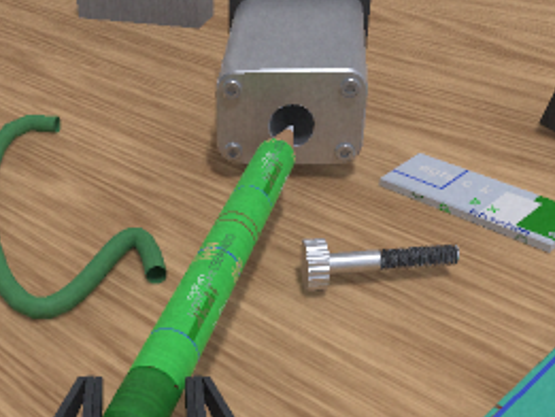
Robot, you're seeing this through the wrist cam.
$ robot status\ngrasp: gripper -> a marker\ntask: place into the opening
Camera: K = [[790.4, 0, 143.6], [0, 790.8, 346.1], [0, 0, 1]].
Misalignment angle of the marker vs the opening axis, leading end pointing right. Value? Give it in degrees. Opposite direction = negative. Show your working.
Leading end at (291, 126)
50 mm back along its center line: (252, 201)
If it were straight, that would be at (283, 211)
The difference has a component of 32.6 px left
At about 3.68 px/mm, that's 32.6 / 3.68 = 8.9 mm
Its back end leans asin(8.9 / 50) = 10° that way, so its leading end points right
Answer: 10

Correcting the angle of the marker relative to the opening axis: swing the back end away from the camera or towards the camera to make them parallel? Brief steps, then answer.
Leading end at (291, 126)
50 mm back along its center line: (252, 201)
If it were straight, that would be at (283, 211)
The difference has a component of 6.8 px towards the camera
At about 3.14 px/mm, that's 6.8 / 3.14 = 2.2 mm
Its back end leans asin(2.2 / 50) = 3° that way, so its leading end points away from the camera
Answer: Away

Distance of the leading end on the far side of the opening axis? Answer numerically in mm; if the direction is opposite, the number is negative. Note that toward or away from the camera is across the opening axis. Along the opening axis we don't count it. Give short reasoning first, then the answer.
Leading end at (291, 126), opening at (291, 126)
Gap along the axis ≈ 1.6 mm
Pushed straight in, it lands at (291, 124)
Its miss has a component of 1.4 px towards the camera
Scale that way ≈ 2.9 px/mm
Offset = 1.4 / 2.9 = 0.5 mm
Answer: -0.5
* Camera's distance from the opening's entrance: 26.8 cm
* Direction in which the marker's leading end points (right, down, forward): [0.35, -0.61, 0.71]
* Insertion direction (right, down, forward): [0.18, -0.67, 0.72]
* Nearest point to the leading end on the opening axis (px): (291, 128)
